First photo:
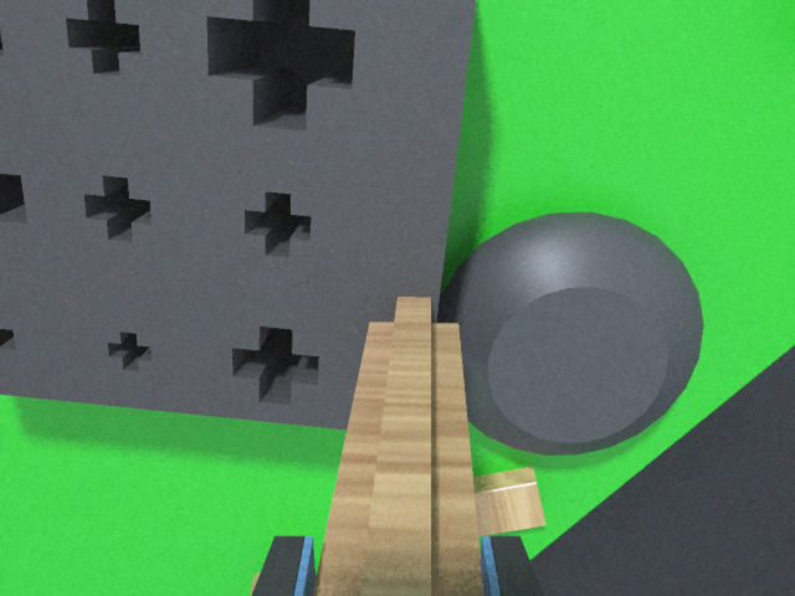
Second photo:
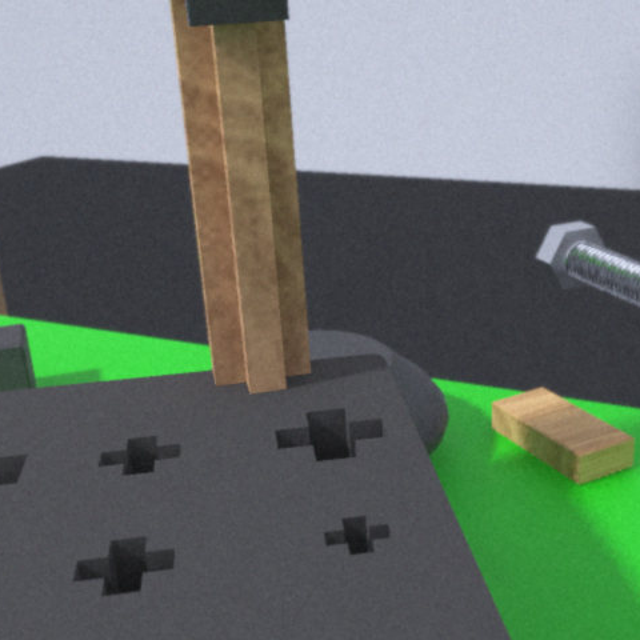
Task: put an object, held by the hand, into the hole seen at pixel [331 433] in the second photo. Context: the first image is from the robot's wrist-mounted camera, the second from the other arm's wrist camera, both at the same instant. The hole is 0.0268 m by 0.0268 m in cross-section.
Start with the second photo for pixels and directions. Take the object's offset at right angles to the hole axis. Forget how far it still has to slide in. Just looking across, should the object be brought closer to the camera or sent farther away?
closer
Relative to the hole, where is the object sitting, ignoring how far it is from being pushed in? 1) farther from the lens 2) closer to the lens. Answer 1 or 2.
1
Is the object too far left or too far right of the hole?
left
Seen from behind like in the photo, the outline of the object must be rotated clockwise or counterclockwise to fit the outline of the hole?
clockwise
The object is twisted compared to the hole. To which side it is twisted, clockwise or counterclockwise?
Counterclockwise
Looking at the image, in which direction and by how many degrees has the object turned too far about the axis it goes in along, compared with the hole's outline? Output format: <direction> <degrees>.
counterclockwise 5
